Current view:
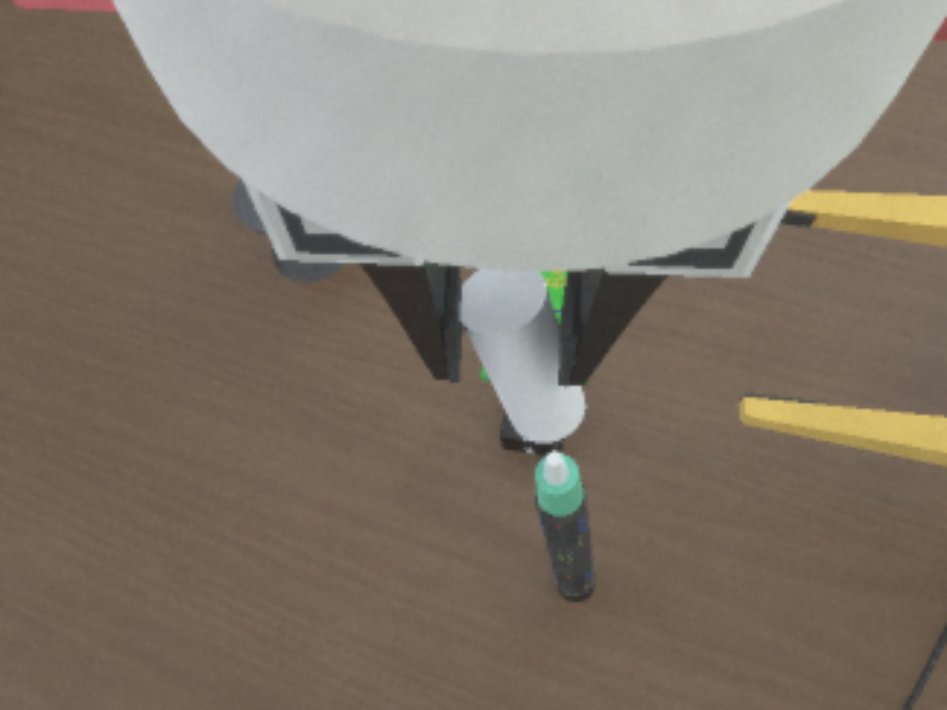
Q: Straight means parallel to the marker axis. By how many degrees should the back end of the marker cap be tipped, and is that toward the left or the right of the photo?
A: 7°, toward the right.

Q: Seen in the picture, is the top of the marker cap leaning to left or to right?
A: left

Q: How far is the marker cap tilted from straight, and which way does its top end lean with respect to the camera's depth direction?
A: 6 degrees, top end away from the camera

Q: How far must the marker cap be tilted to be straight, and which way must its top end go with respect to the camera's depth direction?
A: 6 degrees, top end toward the camera

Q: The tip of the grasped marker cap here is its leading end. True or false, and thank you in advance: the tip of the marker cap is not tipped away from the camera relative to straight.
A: True

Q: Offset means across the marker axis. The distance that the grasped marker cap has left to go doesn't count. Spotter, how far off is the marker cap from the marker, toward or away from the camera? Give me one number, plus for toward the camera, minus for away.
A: -3.2 mm

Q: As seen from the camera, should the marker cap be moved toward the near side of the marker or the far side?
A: near

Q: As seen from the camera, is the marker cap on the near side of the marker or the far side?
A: far
